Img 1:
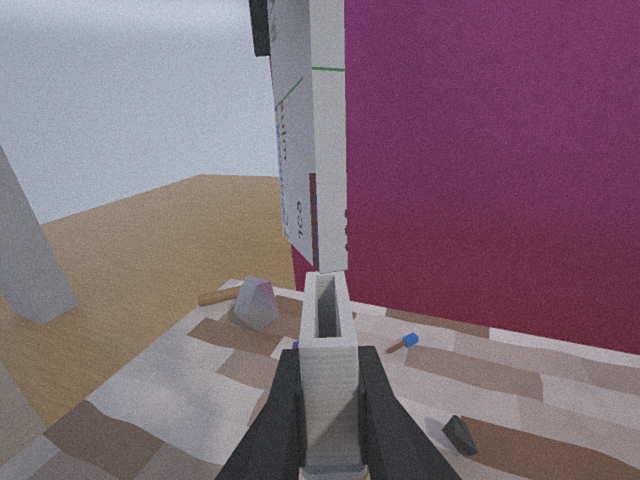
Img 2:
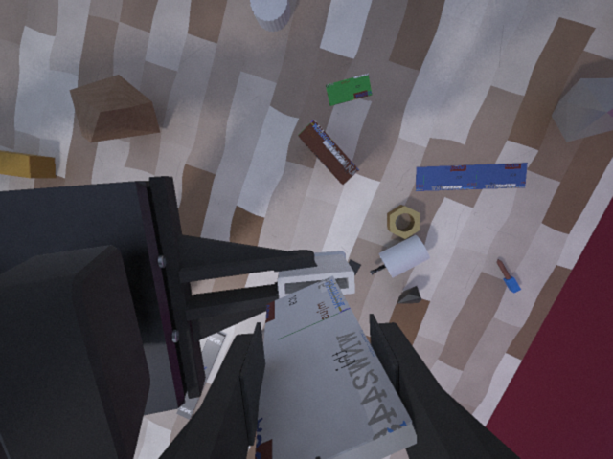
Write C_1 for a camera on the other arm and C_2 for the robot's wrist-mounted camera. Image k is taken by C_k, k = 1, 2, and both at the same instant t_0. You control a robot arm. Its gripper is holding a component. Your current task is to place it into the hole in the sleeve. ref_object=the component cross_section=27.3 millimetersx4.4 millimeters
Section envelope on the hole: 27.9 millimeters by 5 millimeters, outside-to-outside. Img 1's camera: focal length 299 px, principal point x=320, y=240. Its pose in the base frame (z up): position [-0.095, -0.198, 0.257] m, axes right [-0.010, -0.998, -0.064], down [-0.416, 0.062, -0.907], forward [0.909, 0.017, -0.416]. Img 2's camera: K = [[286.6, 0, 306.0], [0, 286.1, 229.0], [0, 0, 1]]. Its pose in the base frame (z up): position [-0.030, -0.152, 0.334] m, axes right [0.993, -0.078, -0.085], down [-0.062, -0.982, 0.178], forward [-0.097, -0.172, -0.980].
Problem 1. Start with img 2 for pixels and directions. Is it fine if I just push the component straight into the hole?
Not yet. Swing the component's tail end 3 deg to the left, pivoting on its tip. Roll it 18 deg clockwise, as seen from its tail end. Move the component 6.4 mm to the right and 3.4 mm away from the viewer. Then slide it straight in.
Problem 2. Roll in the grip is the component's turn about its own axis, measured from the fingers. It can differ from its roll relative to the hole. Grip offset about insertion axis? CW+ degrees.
-18°
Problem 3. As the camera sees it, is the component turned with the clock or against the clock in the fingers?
against
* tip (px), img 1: x=308, y=249
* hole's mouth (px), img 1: x=326, y=300
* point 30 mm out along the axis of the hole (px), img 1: x=320, y=162
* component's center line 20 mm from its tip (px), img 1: x=303, y=138
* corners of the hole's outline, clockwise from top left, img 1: x=315, y=275, x=334, y=274, x=341, y=337, x=314, y=338
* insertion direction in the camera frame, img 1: [0.05, 0.96, 0.29]
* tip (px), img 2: x=302, y=294
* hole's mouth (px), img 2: x=316, y=285
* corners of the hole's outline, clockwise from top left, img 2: x=284, y=283, x=348, y=277, x=348, y=288, x=285, y=294
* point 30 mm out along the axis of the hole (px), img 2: x=324, y=320
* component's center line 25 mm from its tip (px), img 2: x=309, y=329
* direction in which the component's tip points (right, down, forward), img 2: [-0.10, -0.19, 0.98]
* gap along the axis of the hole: 14.4 mm
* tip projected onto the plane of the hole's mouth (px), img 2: x=300, y=280
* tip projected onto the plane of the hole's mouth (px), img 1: x=312, y=316
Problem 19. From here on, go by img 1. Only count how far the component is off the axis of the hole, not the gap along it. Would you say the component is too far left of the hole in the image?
Yes
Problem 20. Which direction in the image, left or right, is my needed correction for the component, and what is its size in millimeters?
Right, 3.1 mm
